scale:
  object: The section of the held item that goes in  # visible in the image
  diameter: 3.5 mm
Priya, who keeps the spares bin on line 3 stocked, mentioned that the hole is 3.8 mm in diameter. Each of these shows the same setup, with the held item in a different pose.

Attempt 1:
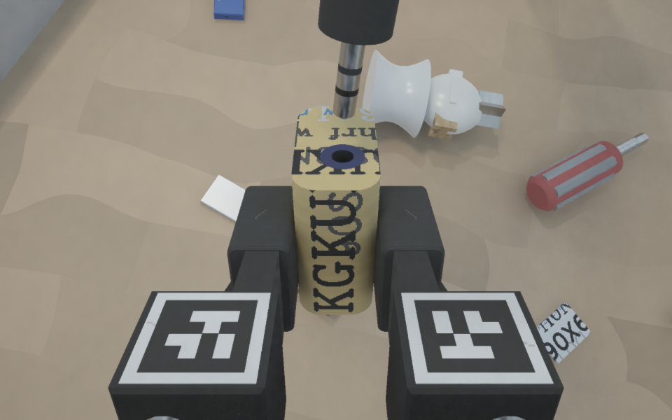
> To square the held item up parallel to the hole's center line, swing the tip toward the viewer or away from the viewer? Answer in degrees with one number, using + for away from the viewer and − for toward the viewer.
-3

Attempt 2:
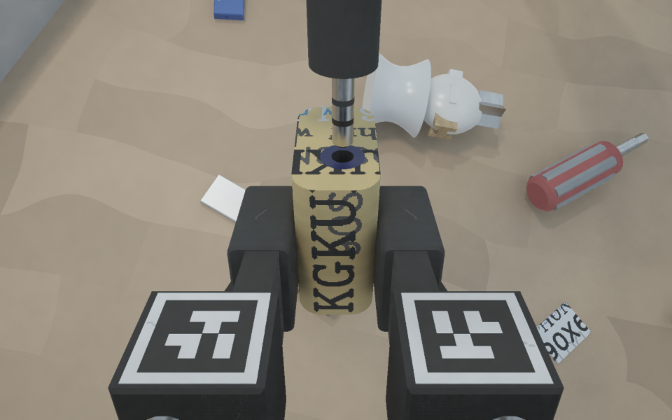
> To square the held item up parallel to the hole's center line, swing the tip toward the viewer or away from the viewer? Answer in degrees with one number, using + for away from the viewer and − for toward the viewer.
0

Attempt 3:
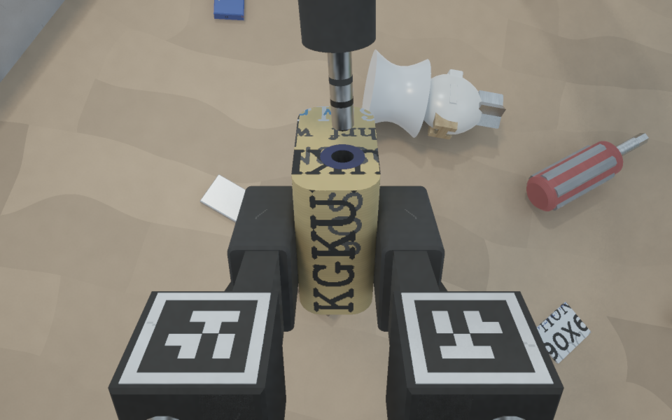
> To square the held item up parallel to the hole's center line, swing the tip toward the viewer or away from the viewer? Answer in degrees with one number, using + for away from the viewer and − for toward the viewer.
2

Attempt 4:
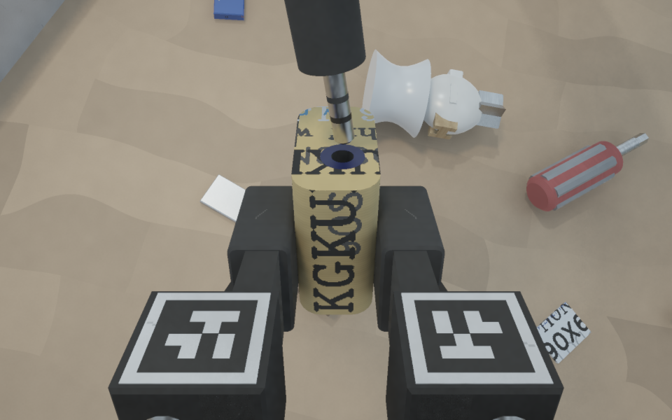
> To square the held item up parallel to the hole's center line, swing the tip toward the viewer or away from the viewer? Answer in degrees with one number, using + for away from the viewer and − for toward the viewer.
1

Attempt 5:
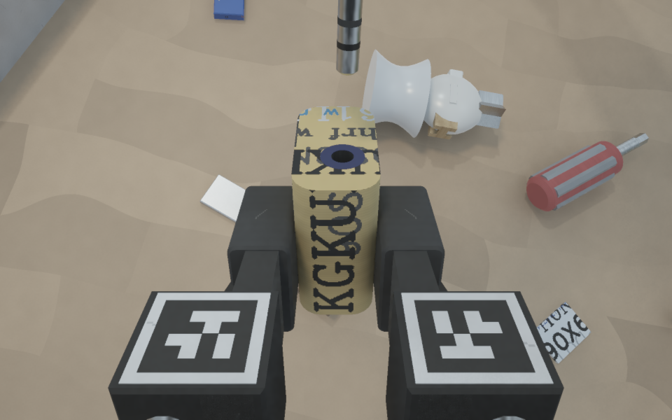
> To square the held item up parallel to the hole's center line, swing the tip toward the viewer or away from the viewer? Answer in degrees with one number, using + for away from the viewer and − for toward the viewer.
-2
